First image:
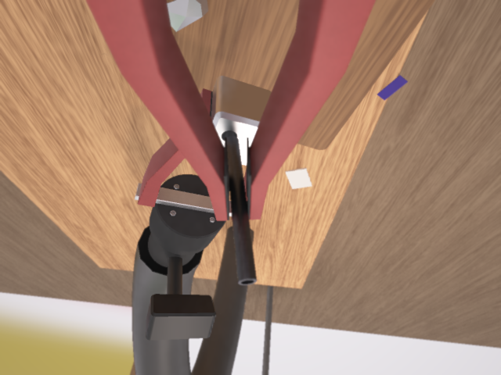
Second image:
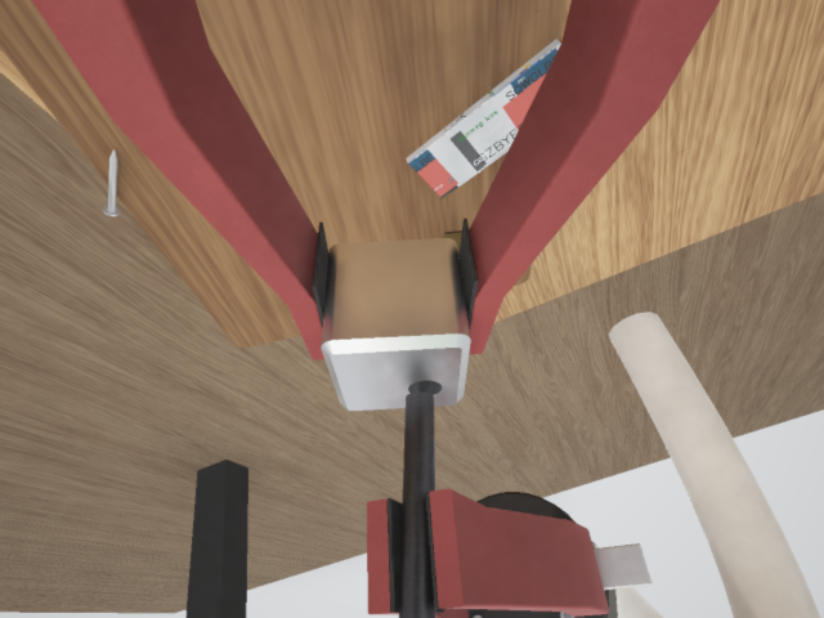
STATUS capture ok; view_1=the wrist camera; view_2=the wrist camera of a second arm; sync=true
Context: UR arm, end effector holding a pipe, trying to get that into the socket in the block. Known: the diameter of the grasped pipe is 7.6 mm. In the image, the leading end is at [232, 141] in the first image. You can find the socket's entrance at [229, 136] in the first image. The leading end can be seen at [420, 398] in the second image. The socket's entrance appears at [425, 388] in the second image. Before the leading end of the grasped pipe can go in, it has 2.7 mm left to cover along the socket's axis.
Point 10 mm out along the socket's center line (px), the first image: [229, 150]
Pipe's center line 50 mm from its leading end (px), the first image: [240, 221]
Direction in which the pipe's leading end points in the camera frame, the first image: [-0.12, -0.81, 0.57]
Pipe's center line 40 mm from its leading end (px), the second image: [417, 572]
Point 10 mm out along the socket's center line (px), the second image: [427, 424]
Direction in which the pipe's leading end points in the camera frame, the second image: [0.02, -0.82, 0.58]
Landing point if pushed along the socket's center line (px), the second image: [419, 388]
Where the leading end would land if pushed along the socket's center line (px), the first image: [232, 137]
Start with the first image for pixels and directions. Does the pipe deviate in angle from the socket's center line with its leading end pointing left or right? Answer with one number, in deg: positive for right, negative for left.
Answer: -4
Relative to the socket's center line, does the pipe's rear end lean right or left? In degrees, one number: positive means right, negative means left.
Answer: 4
